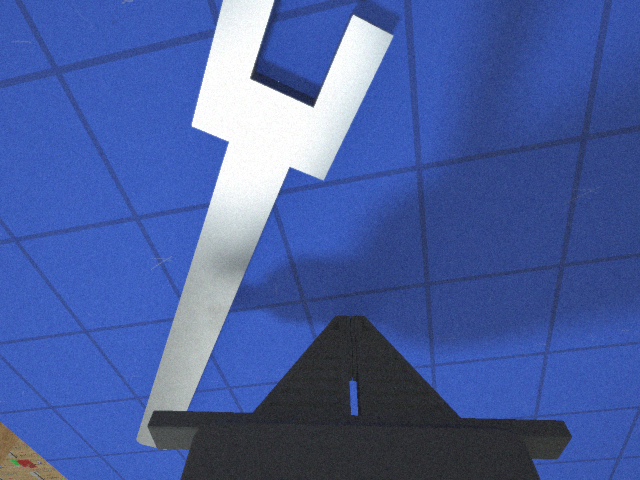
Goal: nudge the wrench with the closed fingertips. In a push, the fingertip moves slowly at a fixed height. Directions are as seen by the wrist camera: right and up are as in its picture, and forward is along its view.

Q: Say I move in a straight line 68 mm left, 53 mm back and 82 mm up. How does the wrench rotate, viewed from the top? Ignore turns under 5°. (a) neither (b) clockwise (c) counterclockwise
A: c

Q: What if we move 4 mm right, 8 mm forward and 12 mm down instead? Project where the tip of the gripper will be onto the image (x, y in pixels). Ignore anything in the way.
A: (356, 345)

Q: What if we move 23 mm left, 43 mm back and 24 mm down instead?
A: (284, 431)
